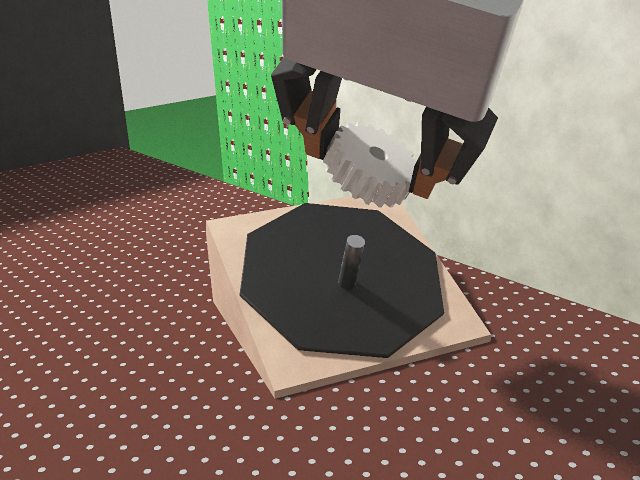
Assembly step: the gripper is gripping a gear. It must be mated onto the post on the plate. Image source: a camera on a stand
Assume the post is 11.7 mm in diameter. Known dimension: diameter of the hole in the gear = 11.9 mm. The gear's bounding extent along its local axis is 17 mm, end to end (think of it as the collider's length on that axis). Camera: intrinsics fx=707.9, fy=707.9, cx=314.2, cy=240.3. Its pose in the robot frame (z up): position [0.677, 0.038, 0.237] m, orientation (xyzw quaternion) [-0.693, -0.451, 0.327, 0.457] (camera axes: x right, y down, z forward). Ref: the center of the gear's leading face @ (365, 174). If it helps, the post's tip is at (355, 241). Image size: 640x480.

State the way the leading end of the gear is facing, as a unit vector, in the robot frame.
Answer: [-0.48, -0.26, -0.84]
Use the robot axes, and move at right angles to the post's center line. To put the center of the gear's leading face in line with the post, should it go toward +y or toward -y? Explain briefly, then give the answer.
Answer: Move to the right ≈ 2.9 mm, along [0.49, 0.85, -0.22]
Move away from the viewer ≈ -10.5 mm, along [-0.77, 0.53, 0.35]
y: 2.9 × 0.85 + -10.5 × 0.53 = -3.1 mm
Answer: -y
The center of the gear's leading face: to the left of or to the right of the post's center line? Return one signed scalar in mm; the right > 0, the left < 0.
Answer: -2.9
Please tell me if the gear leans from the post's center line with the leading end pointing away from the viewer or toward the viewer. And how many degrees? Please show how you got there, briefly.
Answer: Leading end at (365, 174)
10 mm back along its center line: (373, 162)
If it were straight, that would be at (368, 161)
The difference has a component of 0.6 px away from the viewer
At about 1.02 px/mm, that's 0.6 / 1.02 = 0.6 mm
Its rear end leans asin(0.6 / 10) = 3° that way, so its leading end points toward the viewer
Answer: toward, 3°
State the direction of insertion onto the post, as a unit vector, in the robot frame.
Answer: [-0.41, 0.00, -0.91]
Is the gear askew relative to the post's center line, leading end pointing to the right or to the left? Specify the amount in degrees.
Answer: left, 16°
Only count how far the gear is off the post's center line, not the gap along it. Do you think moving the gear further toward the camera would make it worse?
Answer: No
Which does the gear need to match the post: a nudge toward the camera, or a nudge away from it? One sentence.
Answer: It needs a nudge toward the camera.
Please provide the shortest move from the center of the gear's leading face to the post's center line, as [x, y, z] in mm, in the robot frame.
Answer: [9.5, -3.1, -4.3]
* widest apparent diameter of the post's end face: 18 px
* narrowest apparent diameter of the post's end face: 12 px
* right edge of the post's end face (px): (364, 243)
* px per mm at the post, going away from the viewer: 1.1
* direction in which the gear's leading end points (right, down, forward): [-0.39, 0.67, 0.64]
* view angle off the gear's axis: 57°
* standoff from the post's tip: 45.5 mm
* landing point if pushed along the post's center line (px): (353, 229)
